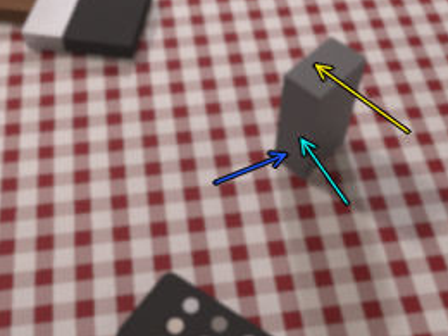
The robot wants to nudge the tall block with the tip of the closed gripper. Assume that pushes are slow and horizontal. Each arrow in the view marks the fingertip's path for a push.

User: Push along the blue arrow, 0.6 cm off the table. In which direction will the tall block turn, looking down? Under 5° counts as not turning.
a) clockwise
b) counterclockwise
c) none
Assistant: c
